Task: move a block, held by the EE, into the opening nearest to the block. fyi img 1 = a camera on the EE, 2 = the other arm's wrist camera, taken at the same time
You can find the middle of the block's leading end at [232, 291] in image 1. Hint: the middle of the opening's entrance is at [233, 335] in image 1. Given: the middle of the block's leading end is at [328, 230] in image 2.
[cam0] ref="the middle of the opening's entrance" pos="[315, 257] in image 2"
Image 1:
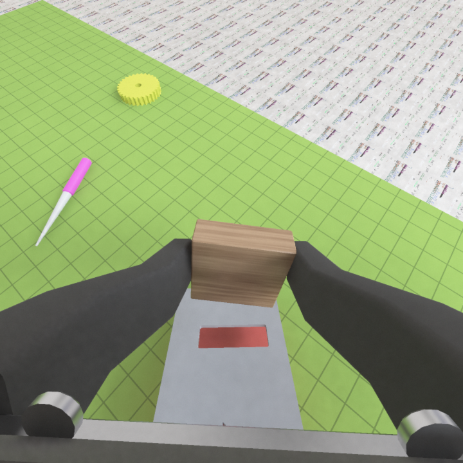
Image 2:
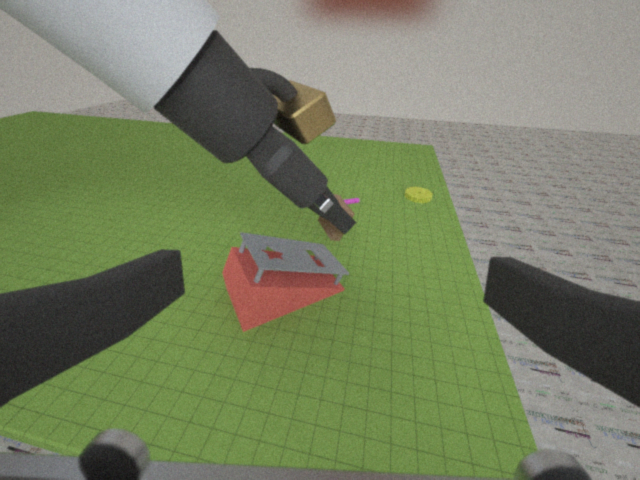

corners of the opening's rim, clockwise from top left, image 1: [199, 325], [265, 324], [269, 346], [197, 348]
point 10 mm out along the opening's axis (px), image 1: [233, 324]
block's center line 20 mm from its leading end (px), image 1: [239, 262]
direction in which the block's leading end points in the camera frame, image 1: [-0.12, 0.74, 0.66]
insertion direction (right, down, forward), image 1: [0.01, 0.81, 0.58]
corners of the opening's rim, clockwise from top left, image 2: [303, 247], [312, 248], [327, 267], [318, 266]
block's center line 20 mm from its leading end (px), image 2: [336, 215]
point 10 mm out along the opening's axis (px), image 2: [318, 249]
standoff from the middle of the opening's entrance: 34.8 mm
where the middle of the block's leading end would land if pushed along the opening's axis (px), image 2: [315, 257]
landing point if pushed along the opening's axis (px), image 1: [233, 335]
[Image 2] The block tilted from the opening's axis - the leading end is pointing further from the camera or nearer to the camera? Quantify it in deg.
10° further
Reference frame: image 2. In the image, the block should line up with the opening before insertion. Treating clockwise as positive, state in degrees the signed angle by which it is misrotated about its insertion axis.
+3°
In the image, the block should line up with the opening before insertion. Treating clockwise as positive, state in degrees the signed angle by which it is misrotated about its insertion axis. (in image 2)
+3°
